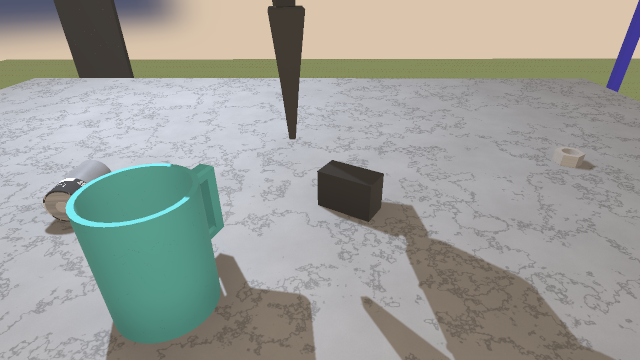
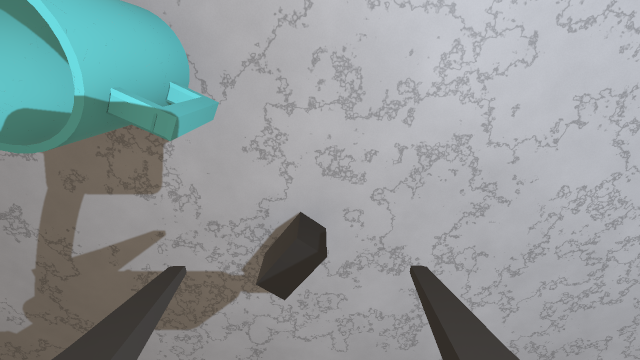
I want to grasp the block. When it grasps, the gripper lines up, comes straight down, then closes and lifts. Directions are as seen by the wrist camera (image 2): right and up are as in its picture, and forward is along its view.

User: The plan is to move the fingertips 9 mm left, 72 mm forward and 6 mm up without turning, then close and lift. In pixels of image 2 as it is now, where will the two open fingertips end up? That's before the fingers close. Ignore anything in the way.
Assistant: (222, 228) and (365, 228)

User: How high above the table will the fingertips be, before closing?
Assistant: 23 mm

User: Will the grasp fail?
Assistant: Yes.

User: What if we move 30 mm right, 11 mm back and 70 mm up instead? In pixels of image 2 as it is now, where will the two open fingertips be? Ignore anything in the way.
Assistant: (242, 116) and (488, 115)

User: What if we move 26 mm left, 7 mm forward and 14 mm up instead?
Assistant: (140, 235) and (354, 235)

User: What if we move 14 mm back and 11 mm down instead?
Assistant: (169, 305) and (421, 304)
